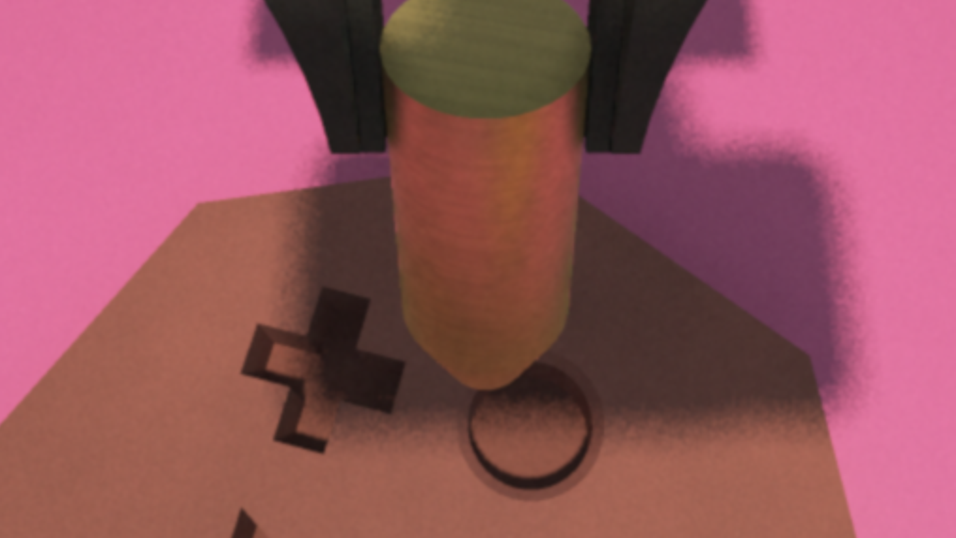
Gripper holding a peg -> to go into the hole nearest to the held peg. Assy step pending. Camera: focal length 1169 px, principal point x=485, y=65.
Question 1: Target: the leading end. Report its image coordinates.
x=485, y=354
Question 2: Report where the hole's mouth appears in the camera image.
x=530, y=422
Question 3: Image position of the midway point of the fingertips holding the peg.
x=485, y=128
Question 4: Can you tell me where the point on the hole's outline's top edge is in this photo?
x=529, y=359
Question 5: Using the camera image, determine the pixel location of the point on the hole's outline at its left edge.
x=467, y=422
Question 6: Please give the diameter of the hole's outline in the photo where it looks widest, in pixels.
130 px
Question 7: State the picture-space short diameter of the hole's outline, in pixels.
125 px
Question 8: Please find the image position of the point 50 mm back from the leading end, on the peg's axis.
x=485, y=53
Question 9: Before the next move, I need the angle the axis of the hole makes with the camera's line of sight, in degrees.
8°
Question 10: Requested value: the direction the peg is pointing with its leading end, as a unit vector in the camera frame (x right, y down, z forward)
[0.00, 0.72, 0.69]
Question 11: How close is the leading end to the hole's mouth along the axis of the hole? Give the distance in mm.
Can't tell exactly from nearly end-on: probably 48 to 69 mm. A look from the side would help.
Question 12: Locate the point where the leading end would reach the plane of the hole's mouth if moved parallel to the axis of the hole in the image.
x=491, y=419
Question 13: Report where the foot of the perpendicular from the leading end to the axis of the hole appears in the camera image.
x=537, y=357
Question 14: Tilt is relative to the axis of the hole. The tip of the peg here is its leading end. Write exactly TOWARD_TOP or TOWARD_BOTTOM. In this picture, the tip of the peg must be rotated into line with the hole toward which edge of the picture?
TOWARD_TOP
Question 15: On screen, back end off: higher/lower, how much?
Higher, 21°
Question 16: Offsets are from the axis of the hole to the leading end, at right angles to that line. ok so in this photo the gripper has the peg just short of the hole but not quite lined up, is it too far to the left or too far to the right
too far to the left
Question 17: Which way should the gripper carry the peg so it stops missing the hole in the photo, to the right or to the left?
It should carry it to the right.
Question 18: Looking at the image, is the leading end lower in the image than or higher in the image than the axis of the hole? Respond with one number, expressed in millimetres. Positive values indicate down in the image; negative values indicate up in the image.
-0.4
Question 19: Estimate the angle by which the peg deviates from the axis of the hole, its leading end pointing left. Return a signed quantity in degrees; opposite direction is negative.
1
